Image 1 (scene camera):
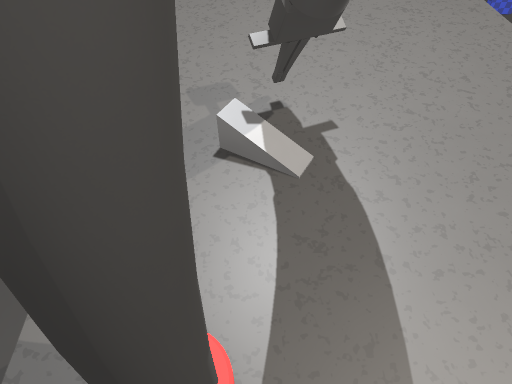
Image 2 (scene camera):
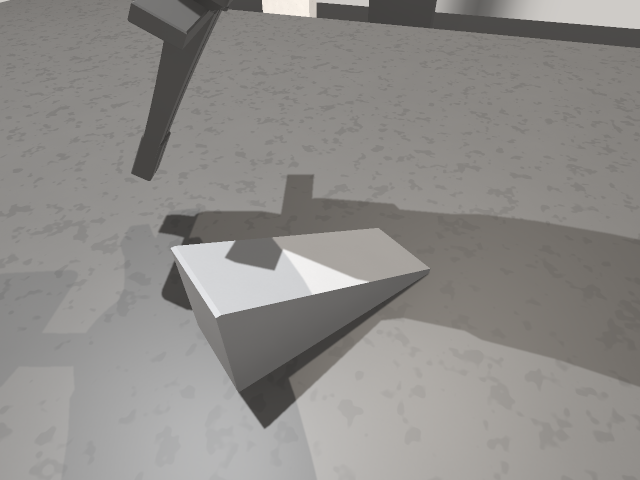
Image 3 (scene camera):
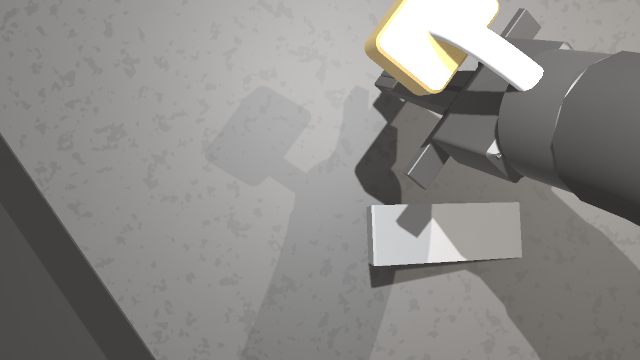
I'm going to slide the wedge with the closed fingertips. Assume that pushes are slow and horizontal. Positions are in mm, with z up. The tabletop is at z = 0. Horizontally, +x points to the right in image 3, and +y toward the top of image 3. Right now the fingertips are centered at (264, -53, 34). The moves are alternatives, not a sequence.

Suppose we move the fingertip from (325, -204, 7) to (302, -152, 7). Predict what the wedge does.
It slides, and turns counterclockwise by about 35° (seen from above).

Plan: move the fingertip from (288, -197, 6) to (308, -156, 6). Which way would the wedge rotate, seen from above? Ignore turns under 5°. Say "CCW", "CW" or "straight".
CCW

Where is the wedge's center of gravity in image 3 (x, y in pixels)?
(424, 233)
